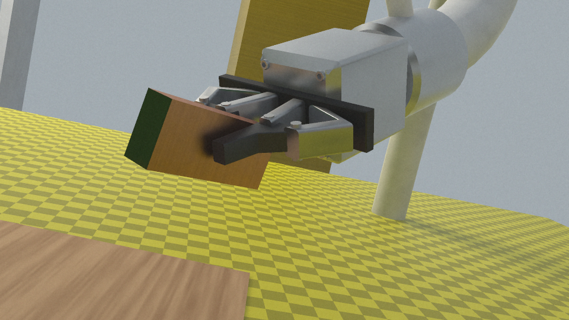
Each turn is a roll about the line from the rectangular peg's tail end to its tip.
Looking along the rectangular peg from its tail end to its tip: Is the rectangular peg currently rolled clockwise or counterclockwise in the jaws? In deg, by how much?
counterclockwise, 6 degrees

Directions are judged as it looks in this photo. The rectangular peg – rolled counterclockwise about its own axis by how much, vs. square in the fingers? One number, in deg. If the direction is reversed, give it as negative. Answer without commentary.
-6
